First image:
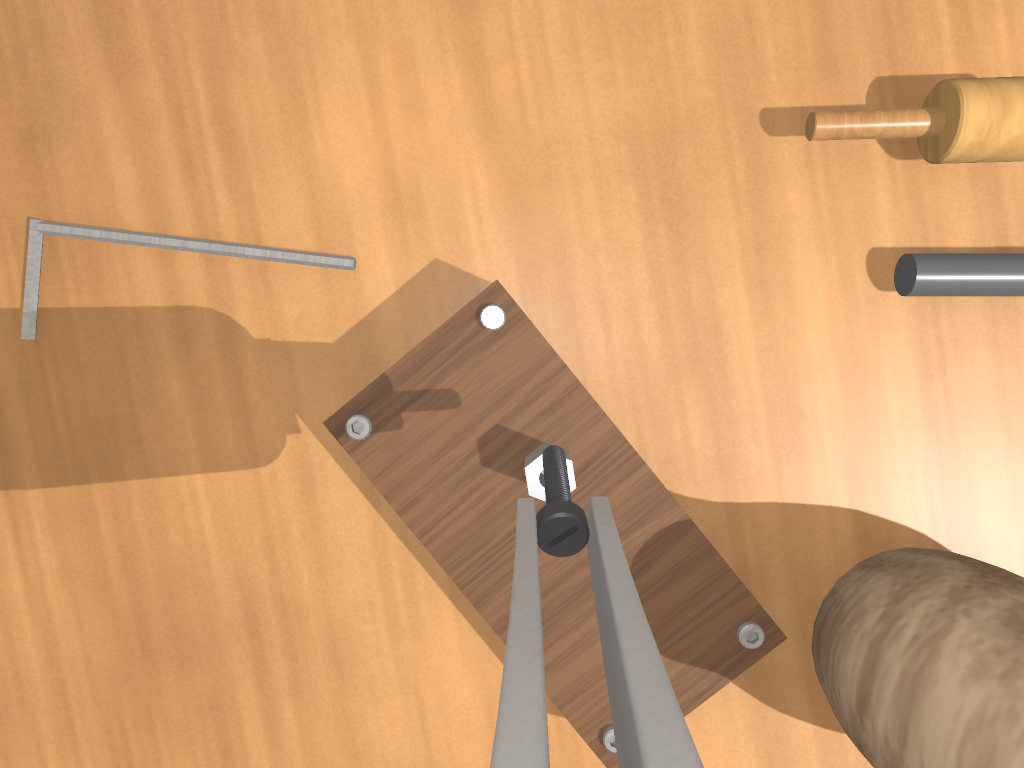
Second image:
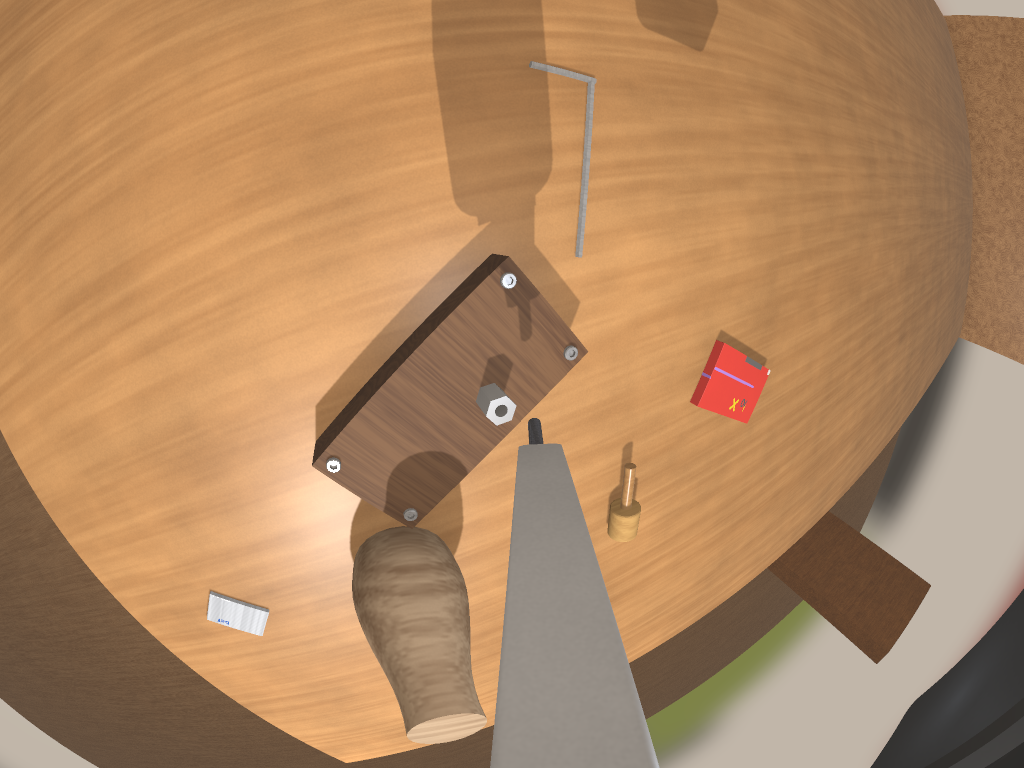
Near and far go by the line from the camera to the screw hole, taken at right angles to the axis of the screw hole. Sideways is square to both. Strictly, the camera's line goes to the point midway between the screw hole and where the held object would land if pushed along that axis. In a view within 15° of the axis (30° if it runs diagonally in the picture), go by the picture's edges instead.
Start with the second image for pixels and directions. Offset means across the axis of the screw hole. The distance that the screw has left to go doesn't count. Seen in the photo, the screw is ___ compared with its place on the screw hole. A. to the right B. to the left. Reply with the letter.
A

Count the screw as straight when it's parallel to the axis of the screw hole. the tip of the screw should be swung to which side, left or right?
left

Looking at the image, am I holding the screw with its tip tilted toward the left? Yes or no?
No
